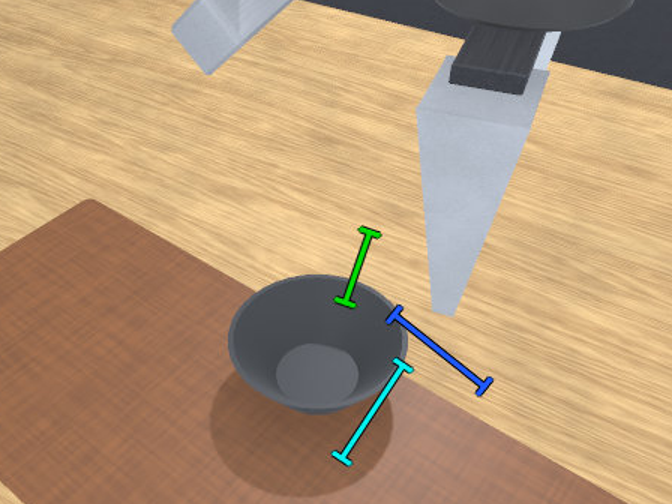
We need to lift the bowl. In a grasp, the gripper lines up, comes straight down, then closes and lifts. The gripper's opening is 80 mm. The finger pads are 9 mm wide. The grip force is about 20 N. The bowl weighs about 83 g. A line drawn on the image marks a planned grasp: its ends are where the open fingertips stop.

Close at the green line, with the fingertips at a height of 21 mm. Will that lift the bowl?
No
